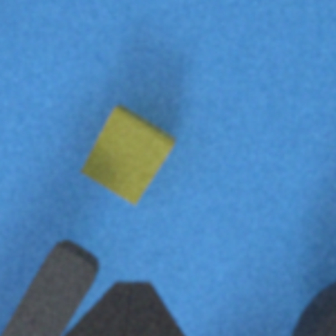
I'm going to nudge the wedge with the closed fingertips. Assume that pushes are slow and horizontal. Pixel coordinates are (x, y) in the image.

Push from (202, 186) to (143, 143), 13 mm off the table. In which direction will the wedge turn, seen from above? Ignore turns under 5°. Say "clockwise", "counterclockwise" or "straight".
counterclockwise
